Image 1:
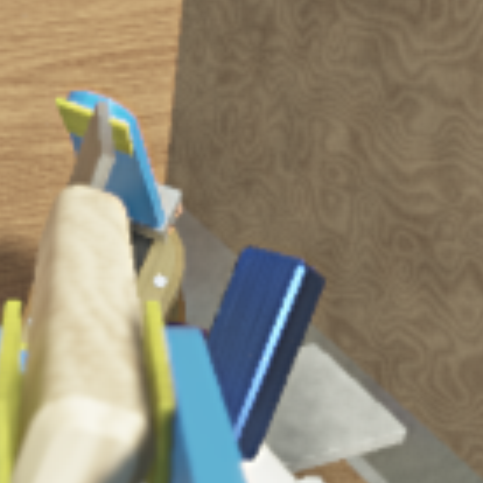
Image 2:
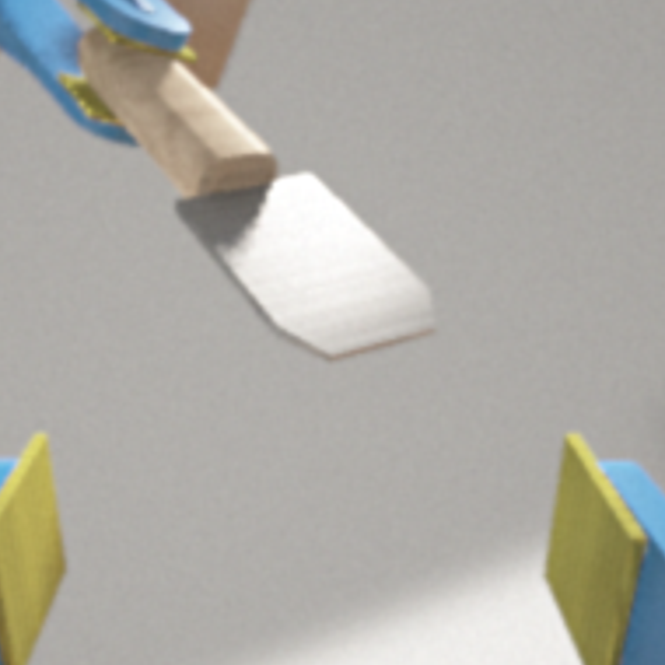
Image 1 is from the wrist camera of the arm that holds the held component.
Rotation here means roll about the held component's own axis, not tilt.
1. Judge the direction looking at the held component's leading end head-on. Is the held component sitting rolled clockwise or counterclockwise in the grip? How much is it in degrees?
Counterclockwise, 19°
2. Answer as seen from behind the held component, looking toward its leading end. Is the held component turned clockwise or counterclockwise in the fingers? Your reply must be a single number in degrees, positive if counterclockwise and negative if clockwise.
-19
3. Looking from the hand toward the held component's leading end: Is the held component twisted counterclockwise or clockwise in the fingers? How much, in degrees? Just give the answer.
Clockwise, 19°
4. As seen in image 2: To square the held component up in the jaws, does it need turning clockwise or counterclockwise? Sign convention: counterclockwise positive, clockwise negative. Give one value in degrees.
-19
